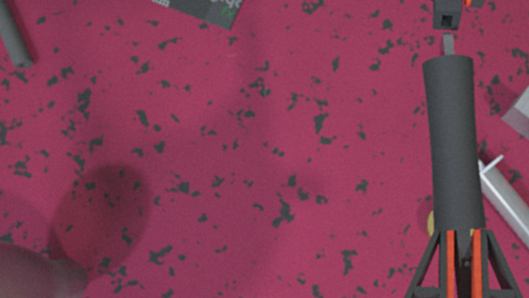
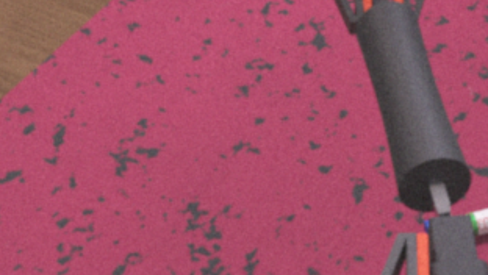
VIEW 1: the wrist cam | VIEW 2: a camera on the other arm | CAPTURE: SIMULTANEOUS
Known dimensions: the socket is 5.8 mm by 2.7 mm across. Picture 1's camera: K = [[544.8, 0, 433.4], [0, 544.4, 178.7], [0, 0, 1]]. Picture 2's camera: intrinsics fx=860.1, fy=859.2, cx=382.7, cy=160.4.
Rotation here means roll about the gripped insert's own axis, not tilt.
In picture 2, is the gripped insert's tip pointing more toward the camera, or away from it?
Toward

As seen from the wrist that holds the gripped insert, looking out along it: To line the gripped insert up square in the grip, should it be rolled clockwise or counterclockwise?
Counterclockwise
